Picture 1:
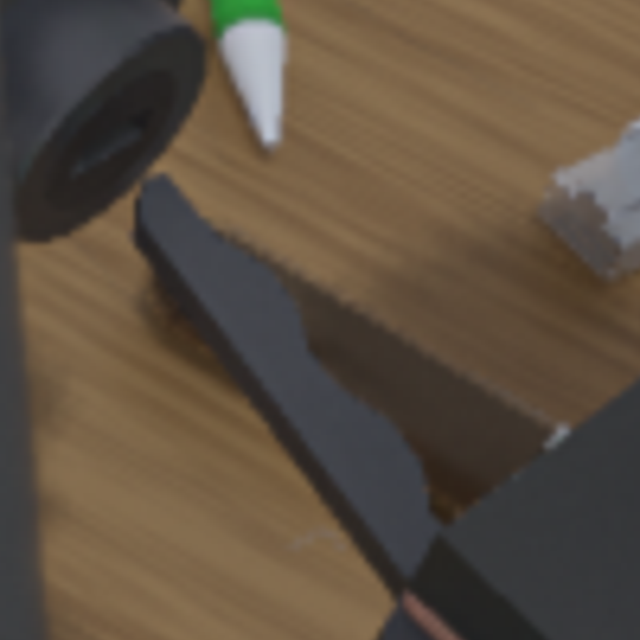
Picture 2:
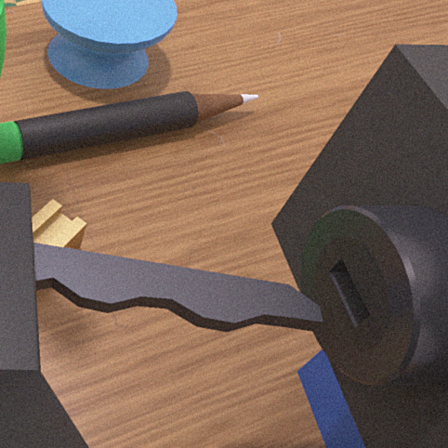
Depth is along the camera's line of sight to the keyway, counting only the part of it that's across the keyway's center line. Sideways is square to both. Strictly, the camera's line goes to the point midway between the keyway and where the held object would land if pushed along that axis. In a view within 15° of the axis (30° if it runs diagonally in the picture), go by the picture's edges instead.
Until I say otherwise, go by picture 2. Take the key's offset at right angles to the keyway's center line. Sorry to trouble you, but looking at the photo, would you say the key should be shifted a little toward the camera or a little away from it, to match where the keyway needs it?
toward

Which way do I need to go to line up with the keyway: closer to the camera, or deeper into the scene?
Closer to the camera.

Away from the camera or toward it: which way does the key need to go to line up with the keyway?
toward

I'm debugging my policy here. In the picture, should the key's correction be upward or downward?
Upward

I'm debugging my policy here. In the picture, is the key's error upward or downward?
Downward

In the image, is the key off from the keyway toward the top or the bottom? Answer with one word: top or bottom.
bottom

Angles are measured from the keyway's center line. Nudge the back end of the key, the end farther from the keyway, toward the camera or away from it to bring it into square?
Toward the camera

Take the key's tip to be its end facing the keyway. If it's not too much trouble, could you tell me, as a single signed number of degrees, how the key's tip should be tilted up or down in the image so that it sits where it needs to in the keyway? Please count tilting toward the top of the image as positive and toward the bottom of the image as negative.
+10°

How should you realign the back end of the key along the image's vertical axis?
Tilt it down

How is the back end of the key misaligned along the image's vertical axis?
Tilted up
